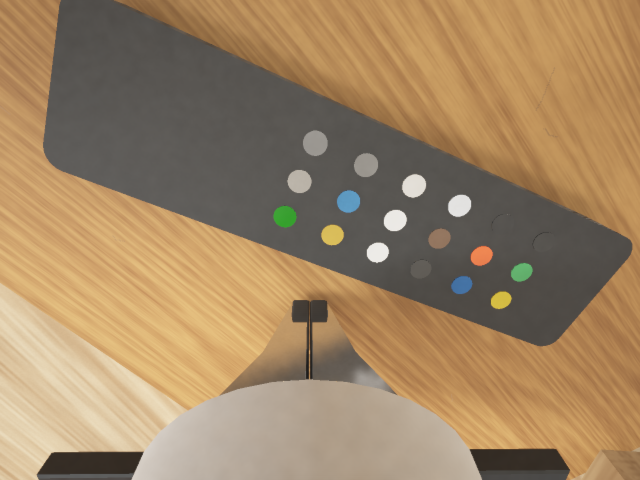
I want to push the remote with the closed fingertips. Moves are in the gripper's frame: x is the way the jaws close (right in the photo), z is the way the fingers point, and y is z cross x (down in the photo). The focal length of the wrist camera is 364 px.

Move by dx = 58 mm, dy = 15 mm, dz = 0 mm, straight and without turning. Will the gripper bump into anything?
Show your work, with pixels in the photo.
Path of the gripper's tip: [309, 319] to [450, 348]
Height above the table: 6 mm to 6 mm
Nothing is in the way.
Answer: No
